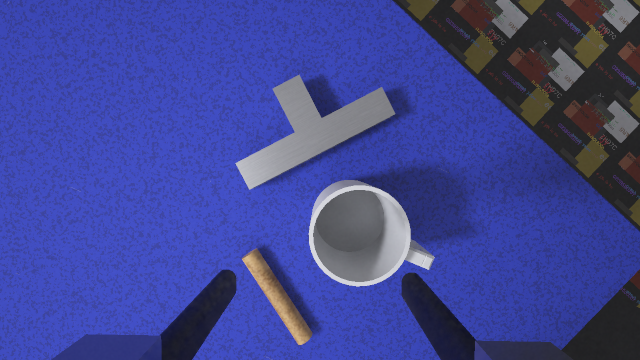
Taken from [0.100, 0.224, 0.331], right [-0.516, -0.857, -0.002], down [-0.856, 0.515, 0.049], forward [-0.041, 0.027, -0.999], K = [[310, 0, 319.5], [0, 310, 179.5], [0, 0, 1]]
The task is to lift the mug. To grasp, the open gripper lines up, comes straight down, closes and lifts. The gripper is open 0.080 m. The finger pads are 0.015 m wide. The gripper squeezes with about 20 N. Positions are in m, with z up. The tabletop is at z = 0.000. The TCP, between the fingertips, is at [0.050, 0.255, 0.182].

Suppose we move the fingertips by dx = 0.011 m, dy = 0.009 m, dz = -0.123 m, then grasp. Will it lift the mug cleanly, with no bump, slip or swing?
Yes

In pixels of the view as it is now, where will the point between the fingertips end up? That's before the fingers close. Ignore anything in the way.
[305, 225]

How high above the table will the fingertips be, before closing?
0.059 m
